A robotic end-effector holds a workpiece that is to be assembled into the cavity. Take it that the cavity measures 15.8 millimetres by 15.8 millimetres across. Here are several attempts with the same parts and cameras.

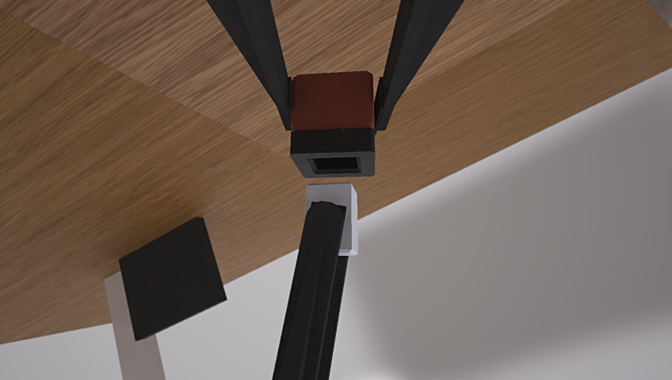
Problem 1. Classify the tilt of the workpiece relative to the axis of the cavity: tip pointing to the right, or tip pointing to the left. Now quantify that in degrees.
0.0°

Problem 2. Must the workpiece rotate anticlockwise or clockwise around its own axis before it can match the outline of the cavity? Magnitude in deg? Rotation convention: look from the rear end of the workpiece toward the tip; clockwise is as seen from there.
5.0° clockwise

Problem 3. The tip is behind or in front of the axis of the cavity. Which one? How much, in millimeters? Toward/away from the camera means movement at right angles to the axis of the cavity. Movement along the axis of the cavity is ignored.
4.6 mm in front

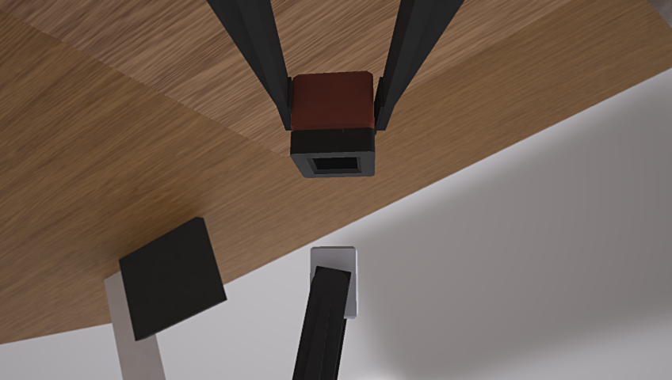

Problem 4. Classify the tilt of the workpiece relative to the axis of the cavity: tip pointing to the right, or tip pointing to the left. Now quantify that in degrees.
0.2° left

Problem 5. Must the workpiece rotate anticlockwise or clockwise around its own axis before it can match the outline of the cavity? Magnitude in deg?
0.0°

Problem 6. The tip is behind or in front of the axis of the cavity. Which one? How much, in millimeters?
1.7 mm behind

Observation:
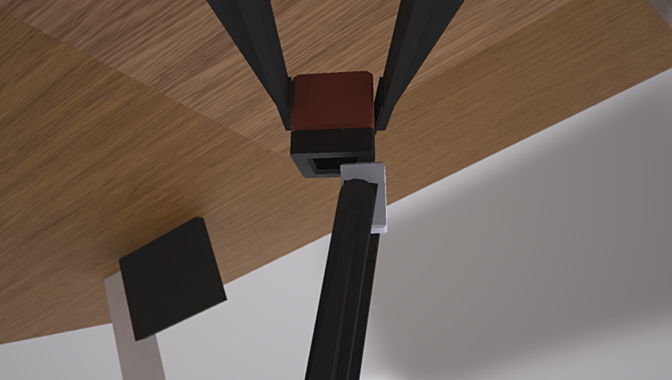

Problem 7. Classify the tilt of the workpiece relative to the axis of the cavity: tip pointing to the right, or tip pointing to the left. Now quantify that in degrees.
0.0°

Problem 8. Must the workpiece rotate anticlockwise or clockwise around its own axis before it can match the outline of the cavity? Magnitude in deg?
3.6° clockwise

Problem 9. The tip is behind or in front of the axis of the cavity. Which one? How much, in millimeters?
0.5 mm in front
